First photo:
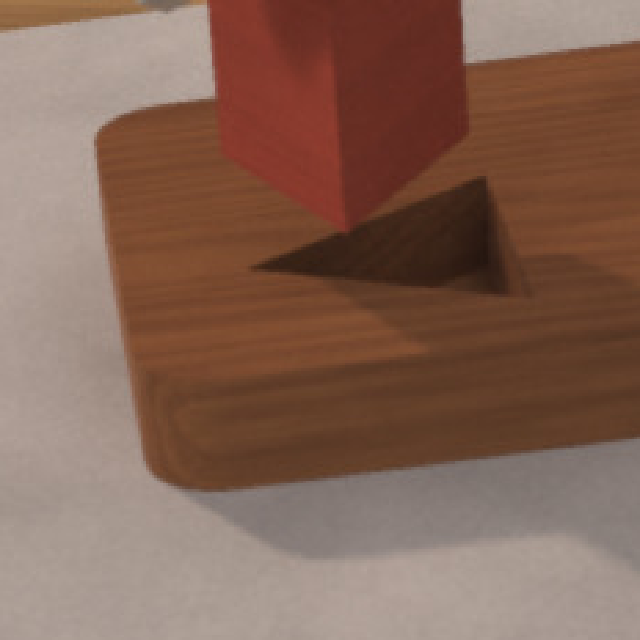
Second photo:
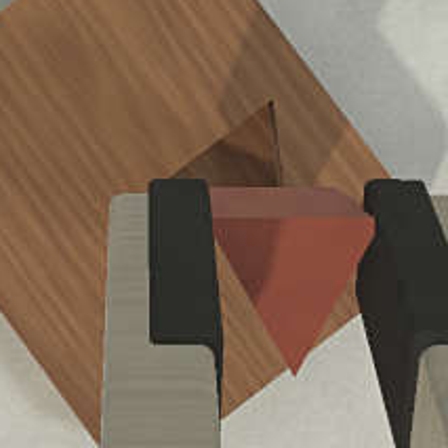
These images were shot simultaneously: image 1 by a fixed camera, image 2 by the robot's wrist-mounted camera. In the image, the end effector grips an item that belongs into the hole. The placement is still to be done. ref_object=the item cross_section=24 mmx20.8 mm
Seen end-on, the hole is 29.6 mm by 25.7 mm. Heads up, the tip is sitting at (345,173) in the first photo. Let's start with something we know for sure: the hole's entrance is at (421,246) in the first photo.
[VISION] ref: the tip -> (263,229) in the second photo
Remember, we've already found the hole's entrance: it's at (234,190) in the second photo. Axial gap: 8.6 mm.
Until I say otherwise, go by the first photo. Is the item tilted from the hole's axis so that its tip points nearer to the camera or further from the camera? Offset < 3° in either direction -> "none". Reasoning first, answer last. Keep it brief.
If it were straight, the item would be seen about 66° from end-on
It's seen about 66° from end-on
Its tail end leans 66 - 66 = 0°
So: none

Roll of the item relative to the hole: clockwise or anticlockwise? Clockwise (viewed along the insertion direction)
clockwise

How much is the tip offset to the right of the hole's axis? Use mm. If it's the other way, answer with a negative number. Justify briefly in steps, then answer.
Tip at (345,173), hole at (421,246)
Gap along the axis ≈ 8.6 mm
Pushed straight in, it lands at (351,255)
Its miss has a component of 70.0 px to the left
Scale that way ≈ 10.42 px/mm
Offset = 70.0 / 10.42 = 6.7 mm
So: -6.7

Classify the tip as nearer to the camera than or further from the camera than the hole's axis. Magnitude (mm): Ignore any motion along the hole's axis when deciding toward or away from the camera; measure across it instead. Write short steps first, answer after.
Tip at (345,173), hole at (421,246)
Gap along the axis ≈ 8.6 mm
Pushed straight in, it lands at (351,255)
Its miss has a component of 2.9 px nearer to the camera
Scale that way ≈ 4.34 px/mm
Offset = 2.9 / 4.34 = 0.7 mm
So: 0.7 mm nearer

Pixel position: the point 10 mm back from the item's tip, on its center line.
(337,76)

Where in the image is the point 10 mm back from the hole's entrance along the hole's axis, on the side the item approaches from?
(414,151)

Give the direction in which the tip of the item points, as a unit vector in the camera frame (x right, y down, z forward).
[0.13, 0.85, 0.52]

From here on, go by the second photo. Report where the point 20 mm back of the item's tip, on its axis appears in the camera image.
(277,248)

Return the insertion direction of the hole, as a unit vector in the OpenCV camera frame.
[-0.01, 0.08, 1.00]

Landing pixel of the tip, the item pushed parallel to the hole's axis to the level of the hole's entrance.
(257,222)

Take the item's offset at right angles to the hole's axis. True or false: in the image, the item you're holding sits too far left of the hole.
False
